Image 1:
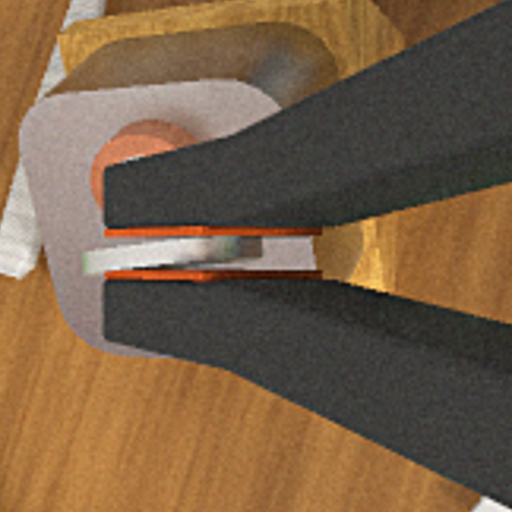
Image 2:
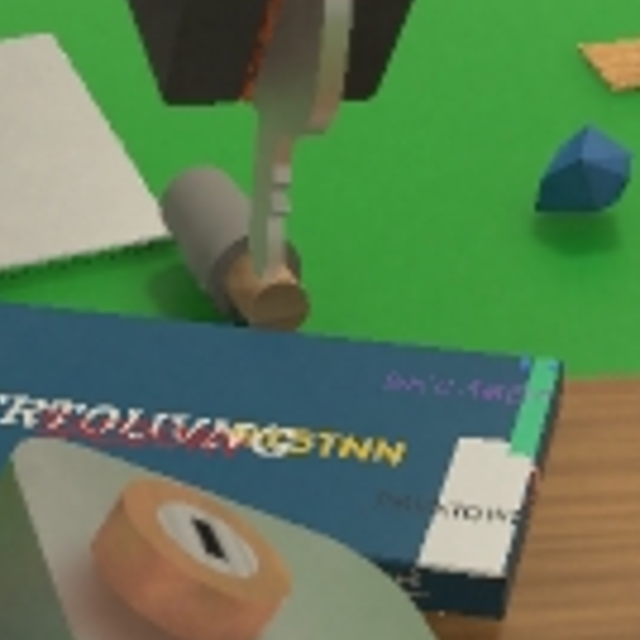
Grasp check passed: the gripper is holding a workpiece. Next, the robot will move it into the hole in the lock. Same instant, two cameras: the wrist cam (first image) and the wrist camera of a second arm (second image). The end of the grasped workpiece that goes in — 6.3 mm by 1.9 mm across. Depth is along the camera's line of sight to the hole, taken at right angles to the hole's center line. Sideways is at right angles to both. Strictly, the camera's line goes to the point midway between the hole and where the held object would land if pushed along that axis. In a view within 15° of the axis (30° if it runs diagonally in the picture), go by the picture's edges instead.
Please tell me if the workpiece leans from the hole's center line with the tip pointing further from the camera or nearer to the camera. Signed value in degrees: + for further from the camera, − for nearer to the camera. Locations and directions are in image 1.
21
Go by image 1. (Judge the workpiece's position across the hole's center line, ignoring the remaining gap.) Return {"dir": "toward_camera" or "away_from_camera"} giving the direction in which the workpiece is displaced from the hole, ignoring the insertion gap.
{"dir": "toward_camera"}
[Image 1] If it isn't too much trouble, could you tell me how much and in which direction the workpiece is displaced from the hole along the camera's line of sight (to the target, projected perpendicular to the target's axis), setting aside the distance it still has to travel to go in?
14 mm toward the camera
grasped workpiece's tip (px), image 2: (264,276)
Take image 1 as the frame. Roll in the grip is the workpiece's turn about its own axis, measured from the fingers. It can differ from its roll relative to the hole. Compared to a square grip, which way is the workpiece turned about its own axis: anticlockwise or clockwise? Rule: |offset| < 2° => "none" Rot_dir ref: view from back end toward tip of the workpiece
anticlockwise
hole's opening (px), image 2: (208,539)
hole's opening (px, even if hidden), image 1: (144,187)
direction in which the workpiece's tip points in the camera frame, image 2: [-0.11, 0.81, 0.58]
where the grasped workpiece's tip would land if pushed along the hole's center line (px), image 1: (286,196)
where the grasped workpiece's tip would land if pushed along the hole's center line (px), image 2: (171,426)
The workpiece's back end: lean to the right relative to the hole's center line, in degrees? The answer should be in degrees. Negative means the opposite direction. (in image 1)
-18
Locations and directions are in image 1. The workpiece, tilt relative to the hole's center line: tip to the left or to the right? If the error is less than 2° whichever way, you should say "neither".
right
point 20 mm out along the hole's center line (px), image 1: (100,237)
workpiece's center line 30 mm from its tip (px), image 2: (288,14)
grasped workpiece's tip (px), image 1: (247,255)
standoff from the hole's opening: 21 mm
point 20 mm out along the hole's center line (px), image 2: (307,387)
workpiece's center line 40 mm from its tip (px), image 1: (139,255)
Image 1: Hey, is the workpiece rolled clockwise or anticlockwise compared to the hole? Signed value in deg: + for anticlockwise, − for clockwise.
7
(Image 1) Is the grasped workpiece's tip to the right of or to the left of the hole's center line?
right
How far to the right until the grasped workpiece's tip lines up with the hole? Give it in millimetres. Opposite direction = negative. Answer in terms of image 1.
-20
